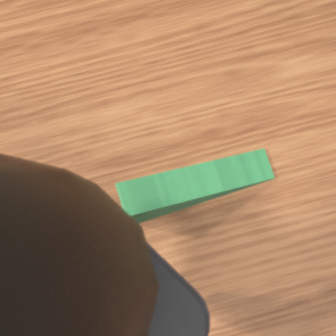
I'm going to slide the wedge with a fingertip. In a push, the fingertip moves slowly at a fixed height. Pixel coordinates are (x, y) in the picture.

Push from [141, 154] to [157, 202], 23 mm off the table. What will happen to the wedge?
It slides, and turns counterclockwise by about 25° (seen from above).
